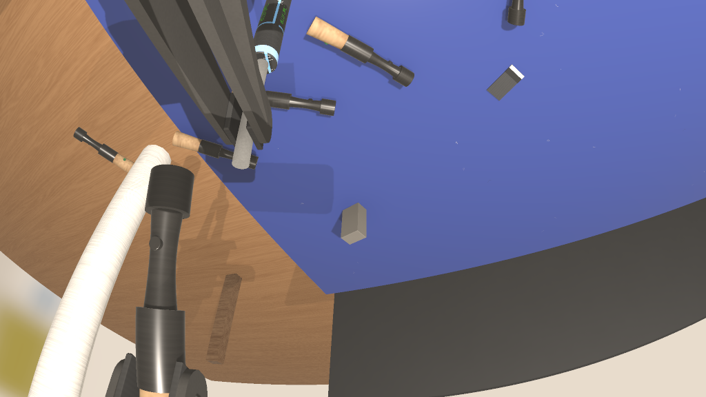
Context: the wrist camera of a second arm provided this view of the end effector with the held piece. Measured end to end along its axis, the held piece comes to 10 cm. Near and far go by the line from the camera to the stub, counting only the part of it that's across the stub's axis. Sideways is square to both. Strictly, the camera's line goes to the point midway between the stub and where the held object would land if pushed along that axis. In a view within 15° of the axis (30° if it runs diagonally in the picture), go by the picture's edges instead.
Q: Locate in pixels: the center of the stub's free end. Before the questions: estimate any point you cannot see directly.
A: (240, 164)
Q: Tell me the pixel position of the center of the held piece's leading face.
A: (172, 173)
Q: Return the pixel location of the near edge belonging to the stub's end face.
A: (242, 159)
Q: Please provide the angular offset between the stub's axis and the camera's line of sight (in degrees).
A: 59
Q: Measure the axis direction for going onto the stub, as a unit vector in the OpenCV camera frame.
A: [-0.02, -0.89, 0.46]
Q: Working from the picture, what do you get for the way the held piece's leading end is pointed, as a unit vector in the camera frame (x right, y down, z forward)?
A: [-0.03, -0.95, 0.31]
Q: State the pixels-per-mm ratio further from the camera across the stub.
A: 1.5
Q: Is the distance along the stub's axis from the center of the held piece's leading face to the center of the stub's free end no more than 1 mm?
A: No
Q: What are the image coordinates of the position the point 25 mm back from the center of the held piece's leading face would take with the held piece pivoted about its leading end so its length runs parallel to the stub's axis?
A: (156, 245)
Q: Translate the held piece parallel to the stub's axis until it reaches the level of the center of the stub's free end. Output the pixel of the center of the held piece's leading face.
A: (179, 148)
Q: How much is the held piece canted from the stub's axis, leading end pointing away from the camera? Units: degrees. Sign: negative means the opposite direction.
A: -7
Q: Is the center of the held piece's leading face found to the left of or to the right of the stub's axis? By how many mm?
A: 22.7 mm left
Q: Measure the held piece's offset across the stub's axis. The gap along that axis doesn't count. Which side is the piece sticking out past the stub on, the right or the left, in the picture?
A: left
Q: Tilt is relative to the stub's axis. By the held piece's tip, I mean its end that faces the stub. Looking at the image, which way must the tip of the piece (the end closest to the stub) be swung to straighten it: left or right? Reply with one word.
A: right
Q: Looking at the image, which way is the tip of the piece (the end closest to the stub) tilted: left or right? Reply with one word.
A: left
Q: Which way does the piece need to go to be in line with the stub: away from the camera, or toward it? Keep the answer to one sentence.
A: It needs to go away from the camera.
